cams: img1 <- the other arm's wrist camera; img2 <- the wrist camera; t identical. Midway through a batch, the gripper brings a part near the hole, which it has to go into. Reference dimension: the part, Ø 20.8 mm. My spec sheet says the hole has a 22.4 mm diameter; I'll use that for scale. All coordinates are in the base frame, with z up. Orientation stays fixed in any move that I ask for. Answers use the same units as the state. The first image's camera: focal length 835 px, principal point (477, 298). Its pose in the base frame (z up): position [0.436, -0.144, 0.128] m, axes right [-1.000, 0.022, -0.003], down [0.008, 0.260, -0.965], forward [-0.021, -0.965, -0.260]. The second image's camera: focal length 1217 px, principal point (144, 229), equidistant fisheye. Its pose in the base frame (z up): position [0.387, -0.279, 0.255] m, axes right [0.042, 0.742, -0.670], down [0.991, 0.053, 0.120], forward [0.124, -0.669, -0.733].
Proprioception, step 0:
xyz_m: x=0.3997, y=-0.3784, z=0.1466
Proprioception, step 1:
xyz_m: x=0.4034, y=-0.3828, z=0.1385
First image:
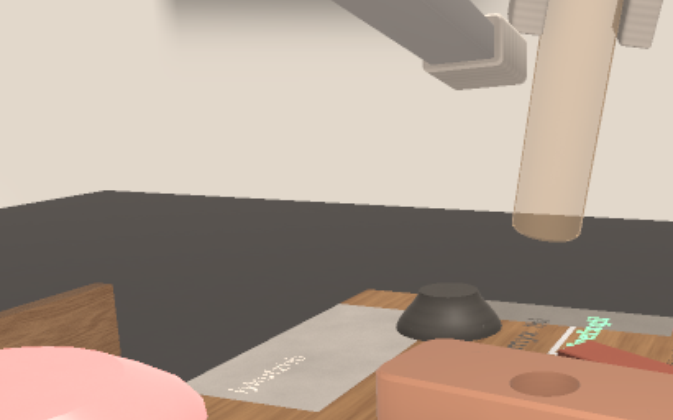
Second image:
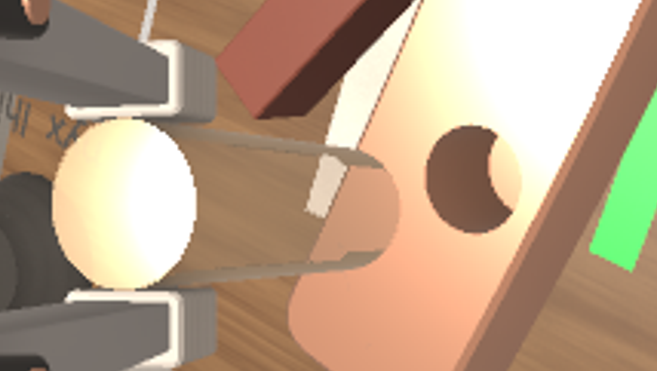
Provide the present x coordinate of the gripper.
0.4034
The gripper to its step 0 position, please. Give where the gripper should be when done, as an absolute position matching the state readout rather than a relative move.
x=0.3997, y=-0.3784, z=0.1466
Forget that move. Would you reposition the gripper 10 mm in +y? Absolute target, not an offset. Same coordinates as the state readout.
x=0.4034, y=-0.3728, z=0.1385
